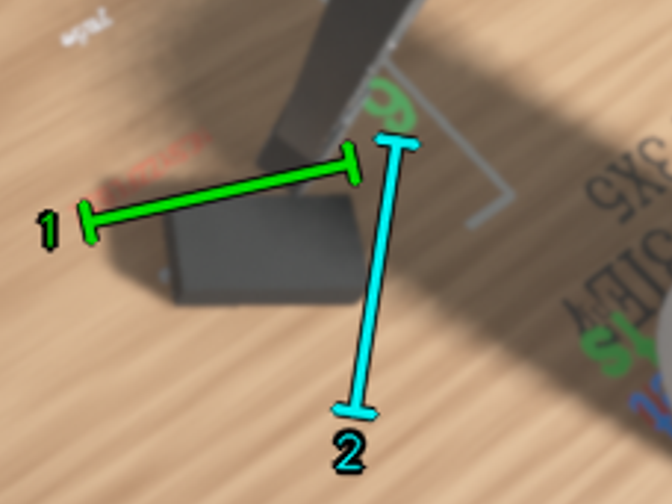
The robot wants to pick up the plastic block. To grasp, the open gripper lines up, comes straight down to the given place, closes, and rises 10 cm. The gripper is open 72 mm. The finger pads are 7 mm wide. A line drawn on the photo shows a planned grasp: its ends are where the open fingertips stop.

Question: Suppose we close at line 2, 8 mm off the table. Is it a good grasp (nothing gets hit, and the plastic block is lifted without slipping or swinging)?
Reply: No.
